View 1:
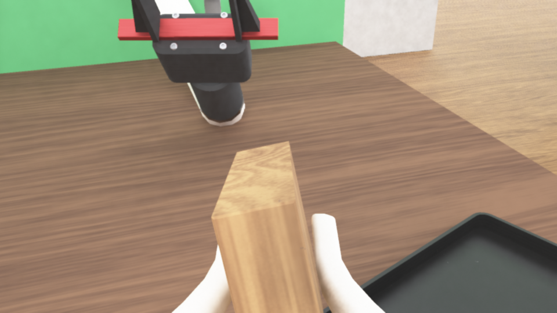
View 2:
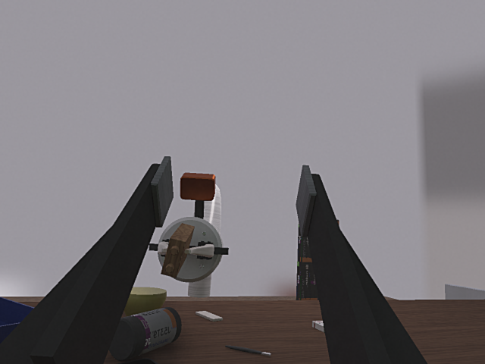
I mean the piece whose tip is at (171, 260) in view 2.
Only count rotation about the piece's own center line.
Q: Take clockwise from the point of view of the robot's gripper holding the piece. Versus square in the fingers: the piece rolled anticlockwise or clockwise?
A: anticlockwise
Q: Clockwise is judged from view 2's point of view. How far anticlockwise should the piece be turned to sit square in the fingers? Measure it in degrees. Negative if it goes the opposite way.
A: 12
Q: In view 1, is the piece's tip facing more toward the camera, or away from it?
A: away
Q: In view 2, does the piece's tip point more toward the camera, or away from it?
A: toward
